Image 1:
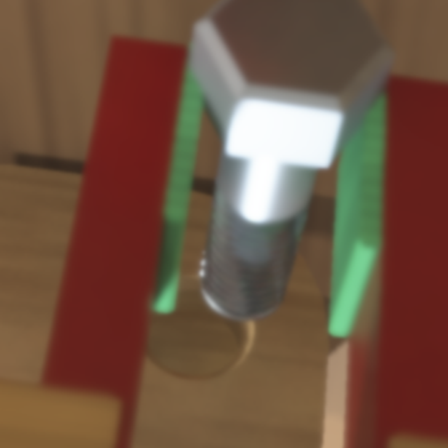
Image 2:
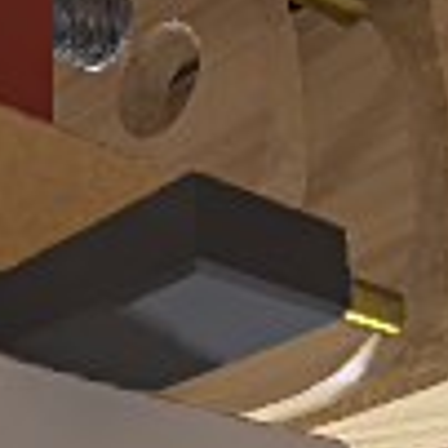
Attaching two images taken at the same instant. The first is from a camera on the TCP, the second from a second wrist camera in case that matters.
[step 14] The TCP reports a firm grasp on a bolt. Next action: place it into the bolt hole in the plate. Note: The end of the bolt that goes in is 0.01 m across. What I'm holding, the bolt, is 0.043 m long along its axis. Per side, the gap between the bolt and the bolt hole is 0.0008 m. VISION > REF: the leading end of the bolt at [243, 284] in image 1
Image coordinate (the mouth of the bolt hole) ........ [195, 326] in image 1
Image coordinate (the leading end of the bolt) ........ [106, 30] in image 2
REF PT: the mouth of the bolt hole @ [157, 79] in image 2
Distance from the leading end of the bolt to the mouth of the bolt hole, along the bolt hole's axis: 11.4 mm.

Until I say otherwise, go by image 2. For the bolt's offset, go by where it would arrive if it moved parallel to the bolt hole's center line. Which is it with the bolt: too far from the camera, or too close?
Too close to the camera, 3.7 mm.
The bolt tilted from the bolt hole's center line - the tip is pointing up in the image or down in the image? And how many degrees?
0°
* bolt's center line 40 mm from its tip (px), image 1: [291, 56]
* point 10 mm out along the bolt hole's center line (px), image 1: [202, 283]
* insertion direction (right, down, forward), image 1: [-0.10, 0.62, 0.78]
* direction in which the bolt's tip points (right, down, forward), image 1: [-0.10, 0.62, 0.78]
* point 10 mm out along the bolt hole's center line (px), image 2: [90, 50]
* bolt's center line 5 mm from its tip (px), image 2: [70, 14]
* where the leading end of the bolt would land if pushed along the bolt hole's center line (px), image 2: [184, 64]
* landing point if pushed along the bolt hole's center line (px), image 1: [232, 333]
